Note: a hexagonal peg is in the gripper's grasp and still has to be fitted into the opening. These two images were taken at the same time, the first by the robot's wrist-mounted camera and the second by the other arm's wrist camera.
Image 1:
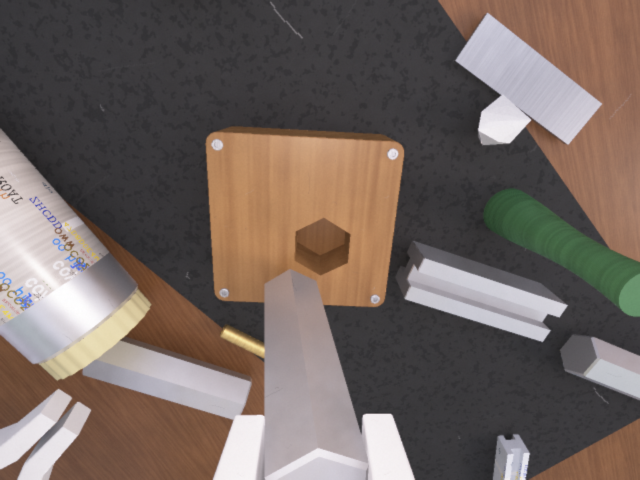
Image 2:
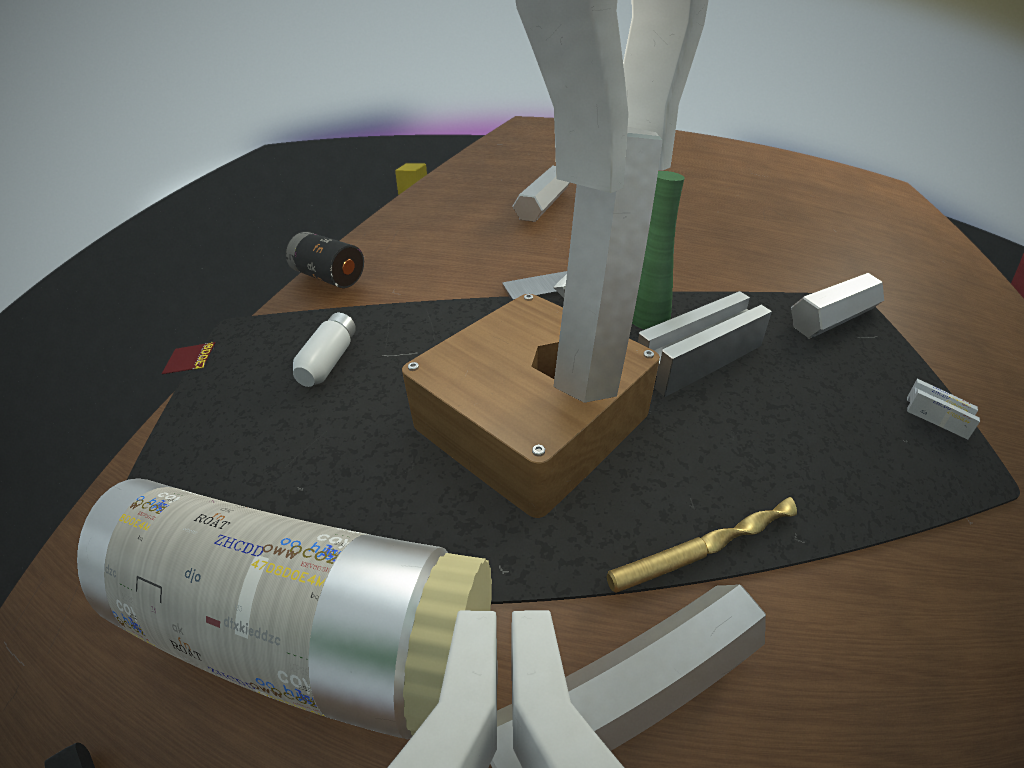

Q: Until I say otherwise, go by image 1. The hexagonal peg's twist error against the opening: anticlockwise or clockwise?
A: The twist error is anticlockwise.

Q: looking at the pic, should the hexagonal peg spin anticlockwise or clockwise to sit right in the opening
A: clockwise

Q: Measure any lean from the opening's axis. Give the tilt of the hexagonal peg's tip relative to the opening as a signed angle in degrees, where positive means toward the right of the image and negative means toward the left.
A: -7.6°

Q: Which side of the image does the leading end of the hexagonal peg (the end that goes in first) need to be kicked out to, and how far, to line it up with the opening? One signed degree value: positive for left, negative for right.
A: -7.6°

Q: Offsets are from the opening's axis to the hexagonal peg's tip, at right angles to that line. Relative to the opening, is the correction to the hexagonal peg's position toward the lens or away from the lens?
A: Toward the lens

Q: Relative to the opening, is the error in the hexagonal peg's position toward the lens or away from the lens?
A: Away from the lens
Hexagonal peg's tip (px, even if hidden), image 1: [290, 294]
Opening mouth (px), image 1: [322, 247]
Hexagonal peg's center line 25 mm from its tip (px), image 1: [294, 322]
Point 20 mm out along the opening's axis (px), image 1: [322, 264]
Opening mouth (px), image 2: [563, 359]
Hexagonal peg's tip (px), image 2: [585, 383]
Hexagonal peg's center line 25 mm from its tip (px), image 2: [594, 329]
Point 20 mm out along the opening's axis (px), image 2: [565, 323]
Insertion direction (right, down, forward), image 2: [0.02, 0.75, 0.66]
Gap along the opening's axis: 8.3 mm
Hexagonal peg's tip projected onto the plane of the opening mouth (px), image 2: [584, 398]
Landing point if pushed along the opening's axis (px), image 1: [291, 286]

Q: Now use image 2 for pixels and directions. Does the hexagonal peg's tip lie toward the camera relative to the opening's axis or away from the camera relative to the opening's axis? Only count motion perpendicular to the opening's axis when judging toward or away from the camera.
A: Toward

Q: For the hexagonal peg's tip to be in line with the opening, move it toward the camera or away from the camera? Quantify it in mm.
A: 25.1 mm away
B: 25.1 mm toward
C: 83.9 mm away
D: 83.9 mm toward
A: A
